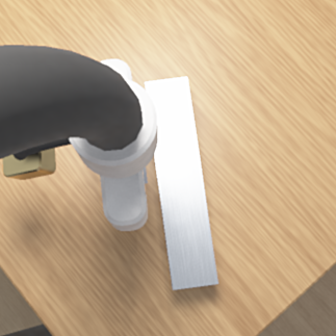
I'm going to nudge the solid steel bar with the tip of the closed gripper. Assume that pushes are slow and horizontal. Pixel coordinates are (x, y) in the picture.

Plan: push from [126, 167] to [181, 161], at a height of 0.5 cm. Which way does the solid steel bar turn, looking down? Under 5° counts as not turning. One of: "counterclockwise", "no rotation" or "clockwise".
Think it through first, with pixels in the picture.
In the picture, it goes mostly right.
The center of mass is at [179, 181].
The push's line passes above the center of mass.
Pushing right, above the center of mass, turns it clockwise.
Answer: clockwise
